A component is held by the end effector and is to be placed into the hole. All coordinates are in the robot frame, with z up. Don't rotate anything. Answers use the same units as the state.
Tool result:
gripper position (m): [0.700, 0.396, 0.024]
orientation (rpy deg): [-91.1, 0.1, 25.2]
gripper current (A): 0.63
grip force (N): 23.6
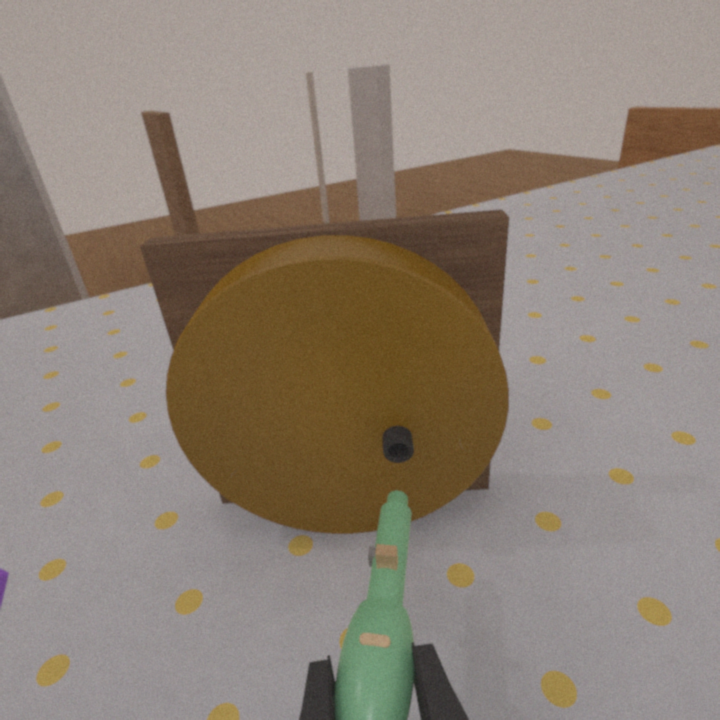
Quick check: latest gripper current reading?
0.63 A
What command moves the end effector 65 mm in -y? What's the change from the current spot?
[0.000, -0.065, 0.000]
